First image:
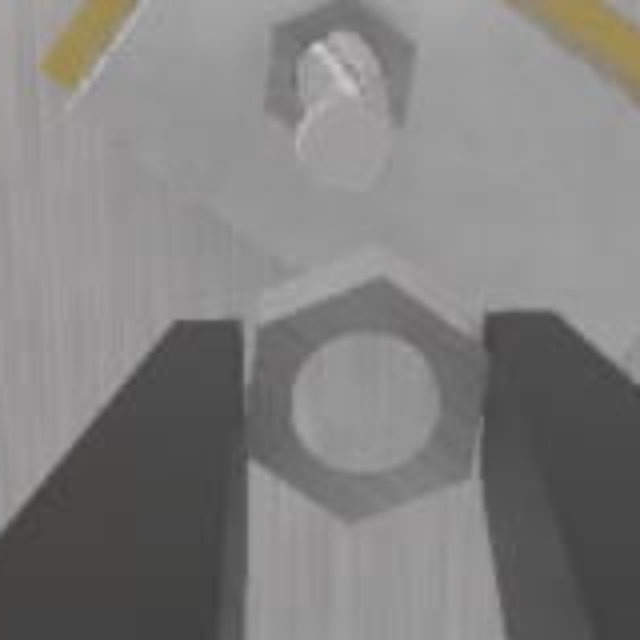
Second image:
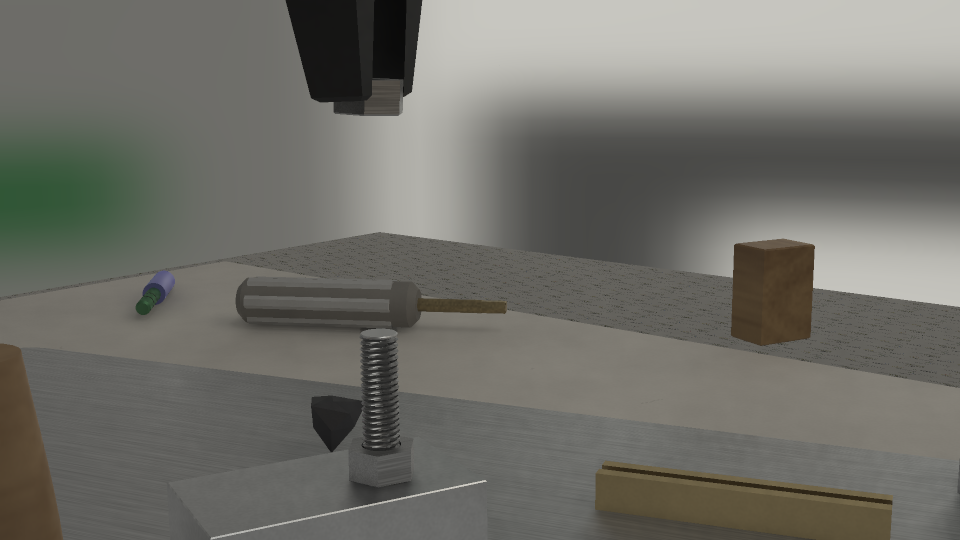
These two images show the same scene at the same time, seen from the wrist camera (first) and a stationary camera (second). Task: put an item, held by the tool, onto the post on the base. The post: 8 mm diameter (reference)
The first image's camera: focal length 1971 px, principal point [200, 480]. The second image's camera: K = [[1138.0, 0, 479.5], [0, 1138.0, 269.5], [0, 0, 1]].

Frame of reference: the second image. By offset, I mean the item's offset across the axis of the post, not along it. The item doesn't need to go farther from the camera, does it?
No, it doesn't.
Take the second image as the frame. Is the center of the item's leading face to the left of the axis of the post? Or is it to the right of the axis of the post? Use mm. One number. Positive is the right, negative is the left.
-0.9
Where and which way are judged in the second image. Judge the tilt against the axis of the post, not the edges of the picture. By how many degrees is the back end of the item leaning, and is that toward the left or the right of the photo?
2°, toward the right.
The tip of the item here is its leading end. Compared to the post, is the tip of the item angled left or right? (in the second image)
Left.
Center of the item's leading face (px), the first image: [362, 363]
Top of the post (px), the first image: [345, 146]
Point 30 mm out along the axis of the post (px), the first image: [356, 268]
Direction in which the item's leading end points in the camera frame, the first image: [0.05, -0.38, 0.92]
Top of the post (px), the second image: [378, 332]
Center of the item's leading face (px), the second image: [368, 113]
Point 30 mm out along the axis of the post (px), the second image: [375, 186]
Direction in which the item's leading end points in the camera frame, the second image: [-0.03, 0.98, 0.20]
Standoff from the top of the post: 44.2 mm
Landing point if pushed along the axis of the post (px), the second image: [374, 332]
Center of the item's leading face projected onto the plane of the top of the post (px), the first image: [344, 160]
